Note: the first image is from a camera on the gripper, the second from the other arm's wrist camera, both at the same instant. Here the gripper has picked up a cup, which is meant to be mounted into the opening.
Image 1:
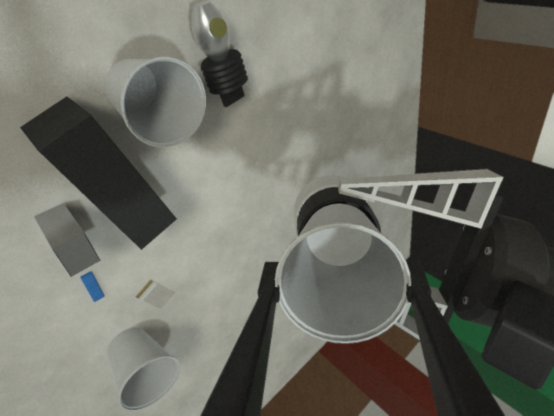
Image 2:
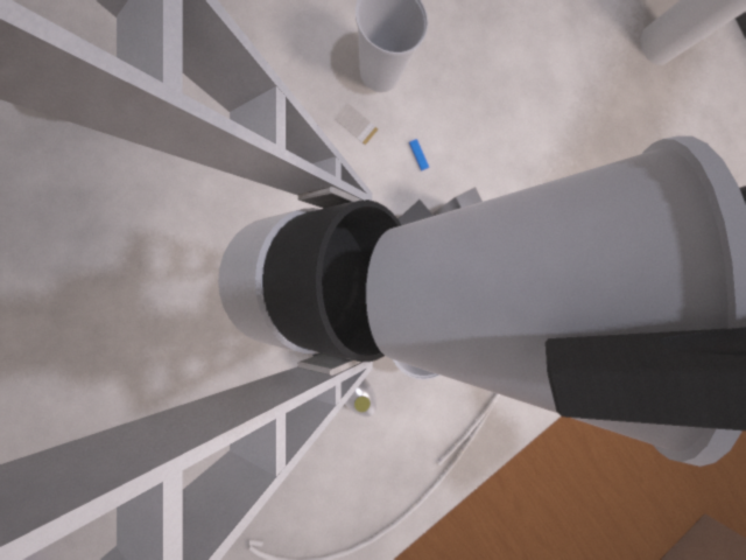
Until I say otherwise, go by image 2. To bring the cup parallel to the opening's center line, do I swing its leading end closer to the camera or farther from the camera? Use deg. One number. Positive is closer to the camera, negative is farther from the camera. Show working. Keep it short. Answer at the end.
If it were straight, the cup would be seen about 58° from end-on
It's seen about 65° from end-on
Its rear end leans 65 - 58 = 7° farther from the camera, so its leading end points closer to the camera
=> -7
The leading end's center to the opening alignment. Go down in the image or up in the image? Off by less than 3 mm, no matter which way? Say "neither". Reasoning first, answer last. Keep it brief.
Leading end at (400,293), opening at (377,280)
Gap along the axis ≈ 7.2 mm
Pushed straight in, it lands at (381,292)
Its miss has a component of 11.5 px down in the image
Scale that way ≈ 3.1 px/mm
Offset = 11.5 / 3.1 = 3.7 mm
=> Up
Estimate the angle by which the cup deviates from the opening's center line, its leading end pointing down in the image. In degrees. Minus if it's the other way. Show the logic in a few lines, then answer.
Leading end at (400,293)
50 mm back along its center line: (610,295)
If it were straight, that would be at (614,300)
The difference has a component of 4.7 px up in the image
At about 4.81 px/mm, that's 4.7 / 4.81 = 1.0 mm
Its rear end leans asin(1.0 / 50) = 1° that way, so its leading end points down in the image
=> 1
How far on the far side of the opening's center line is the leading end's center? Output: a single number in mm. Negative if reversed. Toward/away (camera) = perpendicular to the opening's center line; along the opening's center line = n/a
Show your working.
Image 2: leading end at (400,293), opening at (377,280)
Image 1: leading end at (338,236), opening at (339,237)
Let g be the gap along the axis, d the offset away from image 2's camera, and s the offset downward in image 2
s ≈ 3.7 mm
In image 2 it looks 7.3 mm out along the axis: 0.8 g + 0.6 d - 0.02 s = 7.3
In image 1 it looks -1.1 mm out along the axis: 0.42 g - 0.52 d - 0.74 s = -1.1
Solving: g = 7.2 mm, d = 2.7 mm
=> 2.7
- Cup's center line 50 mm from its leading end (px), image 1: (341,277)
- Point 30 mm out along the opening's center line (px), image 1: (347,260)
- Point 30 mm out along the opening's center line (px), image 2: (472,281)
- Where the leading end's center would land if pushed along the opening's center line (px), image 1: (337,231)
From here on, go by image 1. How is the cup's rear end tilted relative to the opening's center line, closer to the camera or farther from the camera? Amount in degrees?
Closer, 3°
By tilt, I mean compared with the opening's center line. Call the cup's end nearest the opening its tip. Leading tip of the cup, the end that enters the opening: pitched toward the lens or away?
Away
